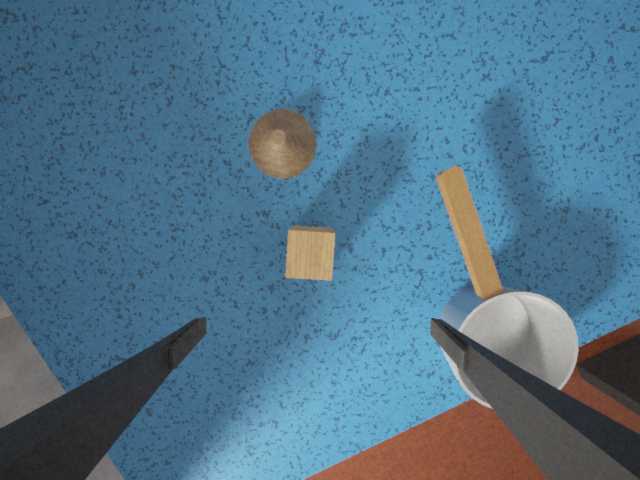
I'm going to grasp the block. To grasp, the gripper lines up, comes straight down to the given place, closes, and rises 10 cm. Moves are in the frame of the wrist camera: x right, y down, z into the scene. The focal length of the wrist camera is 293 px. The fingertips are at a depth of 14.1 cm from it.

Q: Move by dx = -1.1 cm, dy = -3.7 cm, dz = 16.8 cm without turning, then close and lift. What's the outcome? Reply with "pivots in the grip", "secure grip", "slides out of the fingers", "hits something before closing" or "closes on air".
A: secure grip
